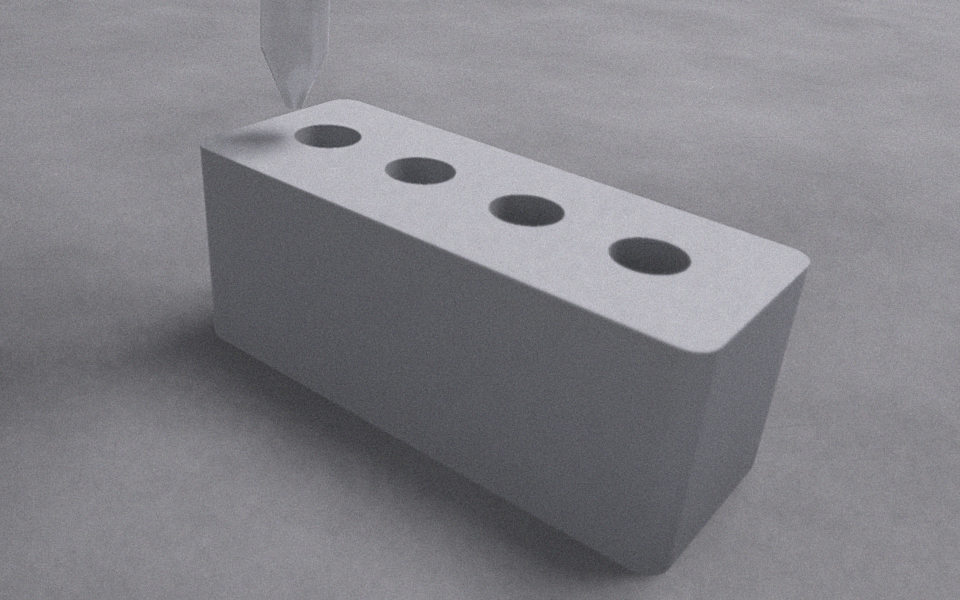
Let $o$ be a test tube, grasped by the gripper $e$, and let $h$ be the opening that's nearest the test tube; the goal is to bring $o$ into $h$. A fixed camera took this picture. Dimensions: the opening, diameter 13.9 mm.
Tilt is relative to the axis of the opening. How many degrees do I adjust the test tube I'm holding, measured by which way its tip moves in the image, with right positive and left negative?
2.2°
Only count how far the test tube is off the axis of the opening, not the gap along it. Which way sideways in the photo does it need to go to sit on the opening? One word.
right
